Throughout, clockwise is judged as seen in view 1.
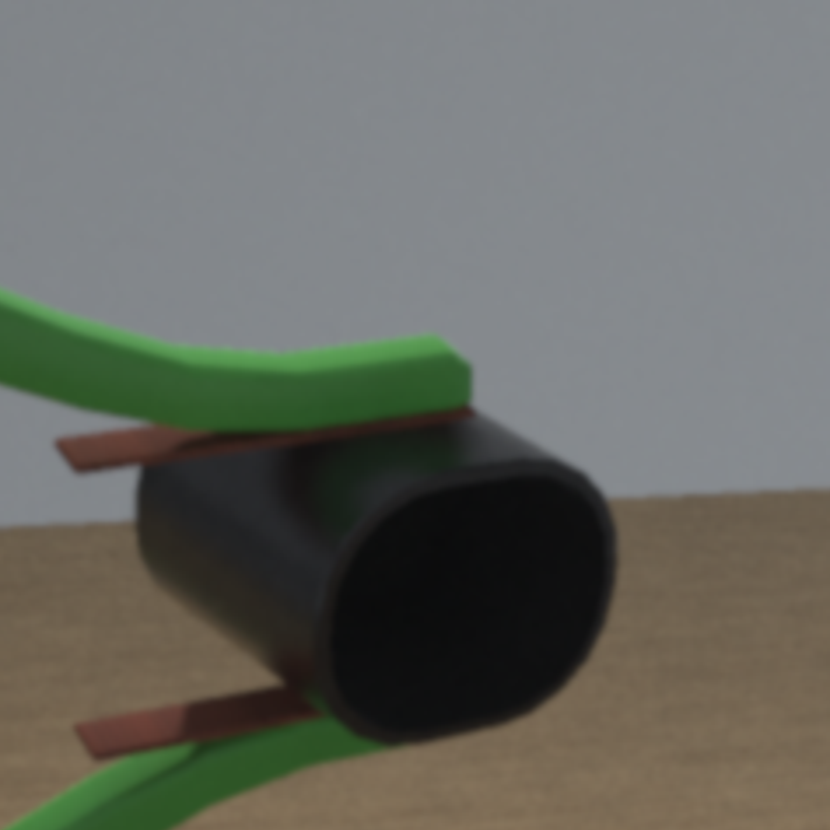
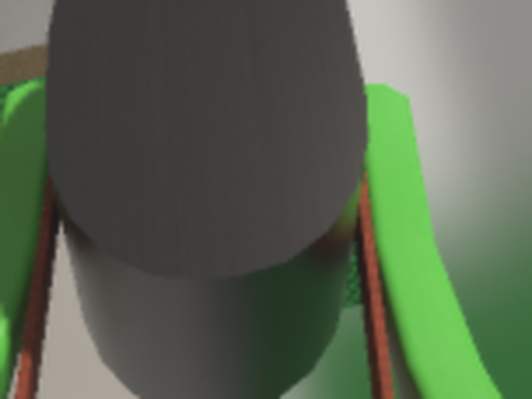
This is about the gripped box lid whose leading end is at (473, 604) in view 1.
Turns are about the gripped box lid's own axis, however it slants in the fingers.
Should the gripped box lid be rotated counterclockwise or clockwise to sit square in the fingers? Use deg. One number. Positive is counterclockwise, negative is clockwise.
6
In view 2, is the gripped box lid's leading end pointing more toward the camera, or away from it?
away
